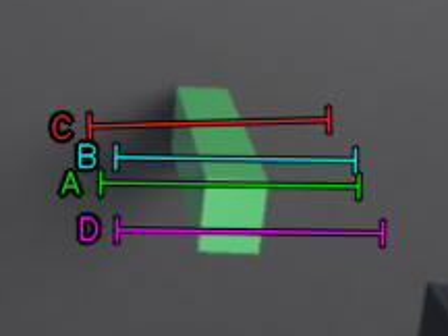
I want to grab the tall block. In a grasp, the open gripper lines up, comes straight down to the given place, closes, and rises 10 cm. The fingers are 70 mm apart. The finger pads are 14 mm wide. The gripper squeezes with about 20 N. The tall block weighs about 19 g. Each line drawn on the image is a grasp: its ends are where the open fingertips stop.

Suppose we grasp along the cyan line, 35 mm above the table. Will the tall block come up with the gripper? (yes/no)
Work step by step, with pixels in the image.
Open fingertips: (115, 157) and (355, 160)
Way in: clear.
The fingers overlap it by 25 mm from their tips.
Width at the pads: 17 mm
Once gripped, the pads press on it head-on.
Weight: about 19 g
Center of mass: (213, 162), 4 mm horizontally from the middle of where it's gripped
The pads can hold that.
Answer: yes
